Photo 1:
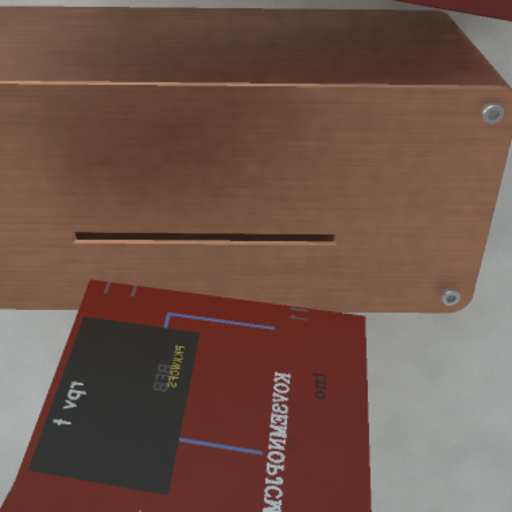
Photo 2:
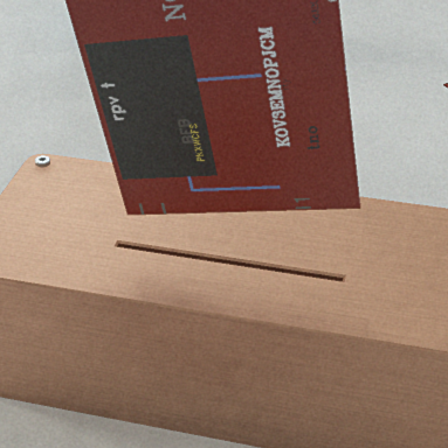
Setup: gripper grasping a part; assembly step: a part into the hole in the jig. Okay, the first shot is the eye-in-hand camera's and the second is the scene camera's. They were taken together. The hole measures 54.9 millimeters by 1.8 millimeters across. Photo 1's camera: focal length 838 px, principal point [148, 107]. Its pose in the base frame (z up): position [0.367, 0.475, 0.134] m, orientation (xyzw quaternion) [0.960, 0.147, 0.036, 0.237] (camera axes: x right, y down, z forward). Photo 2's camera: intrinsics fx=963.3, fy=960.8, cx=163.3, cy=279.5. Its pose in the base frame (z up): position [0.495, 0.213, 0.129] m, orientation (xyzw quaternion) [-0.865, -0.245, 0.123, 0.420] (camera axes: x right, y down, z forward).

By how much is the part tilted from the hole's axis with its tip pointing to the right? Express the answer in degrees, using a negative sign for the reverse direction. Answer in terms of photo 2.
12

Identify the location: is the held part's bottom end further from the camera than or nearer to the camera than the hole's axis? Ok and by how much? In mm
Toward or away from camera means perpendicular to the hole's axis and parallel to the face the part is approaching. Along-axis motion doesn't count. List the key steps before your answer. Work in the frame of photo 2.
Photo 2: tip at [239, 211], hole at [227, 260]
Photo 1: tip at [223, 298], hole at [205, 238]
Let g be the gap along the axis, d the offset away from photo 2's camera, and s the offset to the right in photo 2
s ≈ 2.3 mm
In photo 2 it looks 11.2 mm out along the axis: 0.8 g + 0.6 d = 11.2
In photo 1 it looks 11.8 mm out along the axis: 0.6 g - 0.8 d - 0.04 s = 11.8
Solving: g = 16.1 mm, d = -2.8 mm
Answer: Nearer, 2.8 mm

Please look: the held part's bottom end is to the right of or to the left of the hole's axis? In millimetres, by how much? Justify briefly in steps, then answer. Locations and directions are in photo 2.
Tip at [239, 211], hole at [227, 260]
Gap along the axis ≈ 16.1 mm
Pushed straight in, it lands at [236, 268]
Its miss has a component of 9.6 px to the right
Scale that way ≈ 4.22 px/mm
Offset = 9.6 / 4.22 = 2.3 mm
Answer: Right, 2.3 mm

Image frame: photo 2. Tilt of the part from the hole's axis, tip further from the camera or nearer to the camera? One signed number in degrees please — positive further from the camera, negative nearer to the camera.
1

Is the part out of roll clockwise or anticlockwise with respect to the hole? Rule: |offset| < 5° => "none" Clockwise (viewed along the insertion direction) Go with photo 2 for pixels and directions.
none
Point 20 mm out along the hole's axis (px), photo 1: [211, 302]
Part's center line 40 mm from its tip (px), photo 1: [193, 477]
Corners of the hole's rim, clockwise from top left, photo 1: [78, 234], [333, 236], [332, 243], [78, 241]
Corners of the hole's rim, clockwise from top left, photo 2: [120, 241], [341, 275], [340, 280], [118, 246]
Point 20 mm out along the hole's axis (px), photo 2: [230, 189]
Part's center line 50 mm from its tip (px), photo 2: [198, 4]
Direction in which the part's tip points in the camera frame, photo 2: [0.21, 0.76, 0.61]
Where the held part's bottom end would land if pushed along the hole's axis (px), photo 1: [217, 247]

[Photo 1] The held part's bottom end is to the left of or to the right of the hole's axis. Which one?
Right

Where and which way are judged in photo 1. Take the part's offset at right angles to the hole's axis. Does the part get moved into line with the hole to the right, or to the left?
left

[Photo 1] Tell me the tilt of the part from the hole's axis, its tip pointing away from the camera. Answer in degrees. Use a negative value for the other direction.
-2
